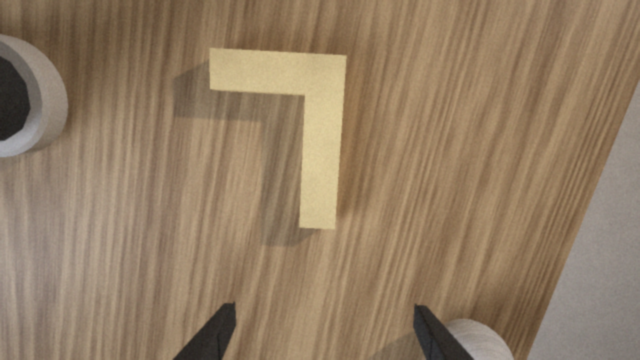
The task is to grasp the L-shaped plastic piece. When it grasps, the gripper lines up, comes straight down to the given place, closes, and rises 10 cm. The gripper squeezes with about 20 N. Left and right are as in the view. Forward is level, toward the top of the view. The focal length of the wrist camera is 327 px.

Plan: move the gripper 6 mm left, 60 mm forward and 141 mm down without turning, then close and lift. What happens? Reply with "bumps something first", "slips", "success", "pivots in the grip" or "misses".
success

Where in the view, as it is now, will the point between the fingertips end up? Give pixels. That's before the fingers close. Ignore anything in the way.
[316, 125]

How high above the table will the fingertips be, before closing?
14 mm

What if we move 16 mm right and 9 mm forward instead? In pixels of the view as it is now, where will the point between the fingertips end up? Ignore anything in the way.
[370, 292]

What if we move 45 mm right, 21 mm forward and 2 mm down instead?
[453, 256]

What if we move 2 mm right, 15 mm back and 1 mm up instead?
[330, 351]
